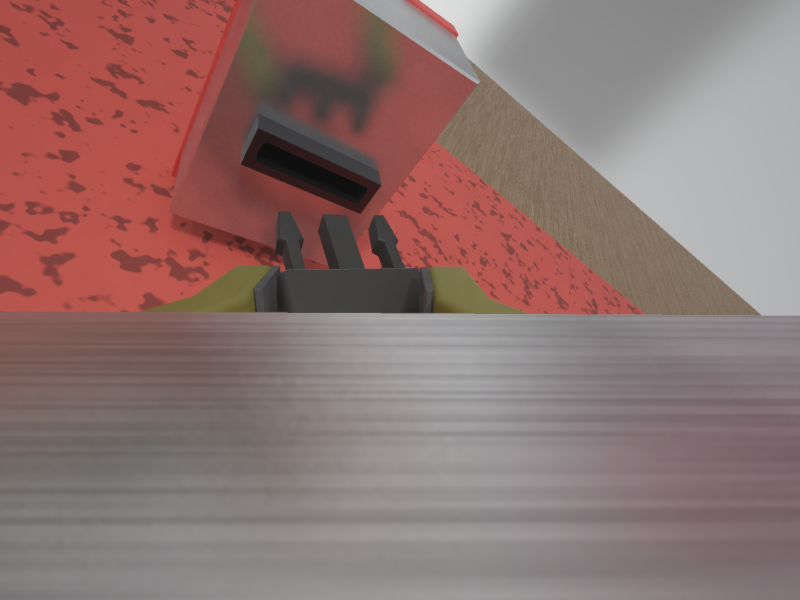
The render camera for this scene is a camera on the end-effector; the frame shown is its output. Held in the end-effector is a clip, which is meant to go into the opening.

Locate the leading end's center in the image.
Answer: (331, 221)
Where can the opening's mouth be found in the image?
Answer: (314, 175)
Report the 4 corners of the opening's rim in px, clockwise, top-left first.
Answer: (264, 141), (368, 188), (357, 204), (254, 160)
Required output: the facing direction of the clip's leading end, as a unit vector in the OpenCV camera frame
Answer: [-0.31, -0.80, 0.52]
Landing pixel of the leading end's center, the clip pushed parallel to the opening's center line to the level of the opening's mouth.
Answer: (327, 176)
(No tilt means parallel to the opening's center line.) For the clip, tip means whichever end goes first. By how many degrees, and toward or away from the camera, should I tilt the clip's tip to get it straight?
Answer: 5.3 degrees, away from the camera.
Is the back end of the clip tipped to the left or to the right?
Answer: right
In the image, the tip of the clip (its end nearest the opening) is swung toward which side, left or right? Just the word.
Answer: left
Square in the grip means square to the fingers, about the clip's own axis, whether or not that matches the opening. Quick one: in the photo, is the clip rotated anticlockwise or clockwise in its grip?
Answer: It's rotated clockwise in its grip.
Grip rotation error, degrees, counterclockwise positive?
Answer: -19.6°
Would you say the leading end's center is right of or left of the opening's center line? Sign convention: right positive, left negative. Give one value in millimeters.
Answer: 4
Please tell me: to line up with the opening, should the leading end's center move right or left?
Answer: left
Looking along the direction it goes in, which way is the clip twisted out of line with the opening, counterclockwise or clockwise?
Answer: It's twisted 15.1° counterclockwise out of line.
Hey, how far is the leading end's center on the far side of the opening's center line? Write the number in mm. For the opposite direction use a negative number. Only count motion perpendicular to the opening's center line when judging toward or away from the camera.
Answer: 1
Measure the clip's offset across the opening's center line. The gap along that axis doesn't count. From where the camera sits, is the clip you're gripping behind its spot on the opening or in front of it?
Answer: Behind
